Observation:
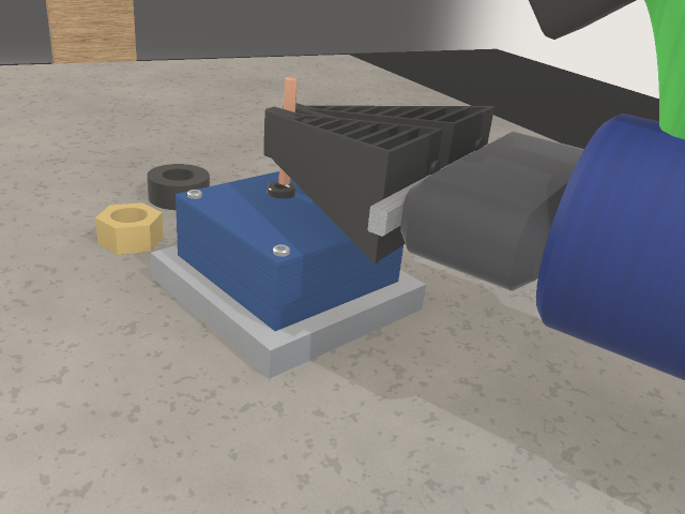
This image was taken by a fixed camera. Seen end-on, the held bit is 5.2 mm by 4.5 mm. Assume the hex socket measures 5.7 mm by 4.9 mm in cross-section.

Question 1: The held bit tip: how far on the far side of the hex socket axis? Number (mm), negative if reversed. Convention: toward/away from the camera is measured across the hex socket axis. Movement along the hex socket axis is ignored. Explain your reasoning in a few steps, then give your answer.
Leading end at (284, 183), hex socket at (281, 186)
Gap along the axis ≈ 1.9 mm
Pushed straight in, it lands at (284, 187)
Its miss has a component of 1.1 px to the near side
Scale that way ≈ 0.92 px/mm
Offset = 1.1 / 0.92 = 1.2 mm
=> -1.2
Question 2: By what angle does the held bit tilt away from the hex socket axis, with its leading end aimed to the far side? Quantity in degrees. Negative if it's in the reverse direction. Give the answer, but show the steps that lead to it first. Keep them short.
If it were straight, the held bit would be seen about 68° from end-on
It's seen about 69° from end-on
Its top leans 69 - 68 = 1° to the far side, so its leading end points to the near side
=> -1
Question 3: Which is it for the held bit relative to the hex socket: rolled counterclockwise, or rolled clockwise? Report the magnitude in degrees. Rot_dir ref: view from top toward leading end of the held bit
Hard to tell from this view: probably between 2 degrees counterclockwise and 42 degrees counterclockwise. I'd look again from closer, or from another side.
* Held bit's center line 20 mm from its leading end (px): (287, 136)
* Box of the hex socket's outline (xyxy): [275, 184, 288, 188]
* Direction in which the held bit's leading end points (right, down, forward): [-0.10, 0.89, 0.45]
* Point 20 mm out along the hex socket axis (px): (283, 139)
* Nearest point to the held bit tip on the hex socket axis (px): (282, 182)
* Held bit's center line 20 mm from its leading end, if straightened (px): (286, 136)
